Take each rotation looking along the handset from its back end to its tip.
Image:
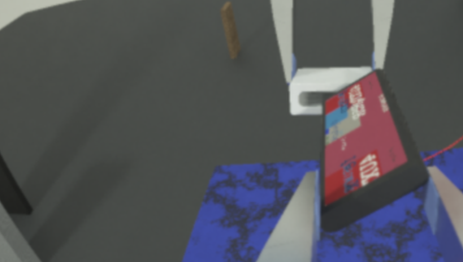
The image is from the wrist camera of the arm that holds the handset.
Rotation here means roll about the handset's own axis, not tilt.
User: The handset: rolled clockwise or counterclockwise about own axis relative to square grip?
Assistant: Counterclockwise

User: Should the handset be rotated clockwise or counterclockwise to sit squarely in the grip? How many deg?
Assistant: 30.1° clockwise
